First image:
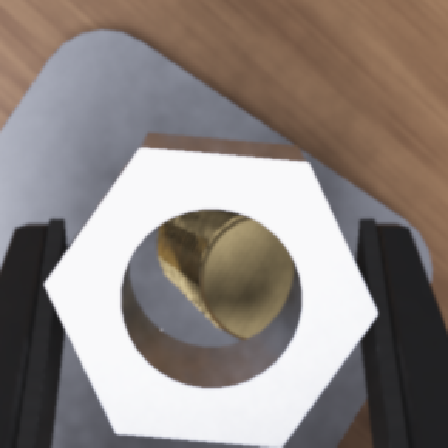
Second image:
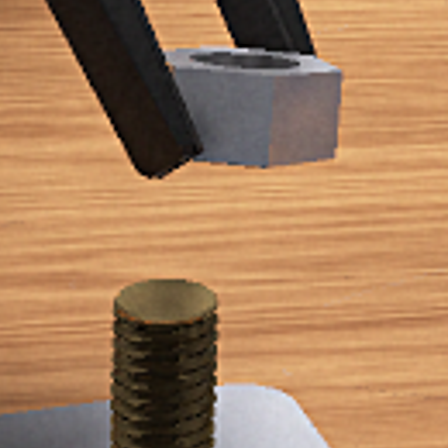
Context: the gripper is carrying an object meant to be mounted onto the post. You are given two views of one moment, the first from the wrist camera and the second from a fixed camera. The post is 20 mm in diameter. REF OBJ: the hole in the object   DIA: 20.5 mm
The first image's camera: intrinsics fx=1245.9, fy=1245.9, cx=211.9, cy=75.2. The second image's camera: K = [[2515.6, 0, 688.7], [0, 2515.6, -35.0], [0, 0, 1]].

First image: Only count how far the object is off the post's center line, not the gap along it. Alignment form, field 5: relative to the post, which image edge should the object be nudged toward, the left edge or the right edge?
Right edge
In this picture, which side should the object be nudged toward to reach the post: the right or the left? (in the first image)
It should be nudged toward the right.
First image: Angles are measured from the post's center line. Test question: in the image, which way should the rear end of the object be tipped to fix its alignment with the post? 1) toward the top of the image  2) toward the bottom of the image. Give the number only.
1
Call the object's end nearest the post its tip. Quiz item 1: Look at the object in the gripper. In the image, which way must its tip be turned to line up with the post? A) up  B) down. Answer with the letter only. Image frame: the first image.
B
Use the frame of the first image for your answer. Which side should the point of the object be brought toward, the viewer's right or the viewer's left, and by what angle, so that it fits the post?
The viewer's left, 10°
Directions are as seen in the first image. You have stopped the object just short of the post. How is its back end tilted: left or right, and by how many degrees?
Left, 10°
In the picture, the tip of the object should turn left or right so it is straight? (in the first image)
left
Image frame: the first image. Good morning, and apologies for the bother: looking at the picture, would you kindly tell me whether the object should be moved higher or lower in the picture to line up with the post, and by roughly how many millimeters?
Lower, by 6 mm
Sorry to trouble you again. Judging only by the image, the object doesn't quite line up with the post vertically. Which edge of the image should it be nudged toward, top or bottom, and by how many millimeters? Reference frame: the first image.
Bottom, 6 mm
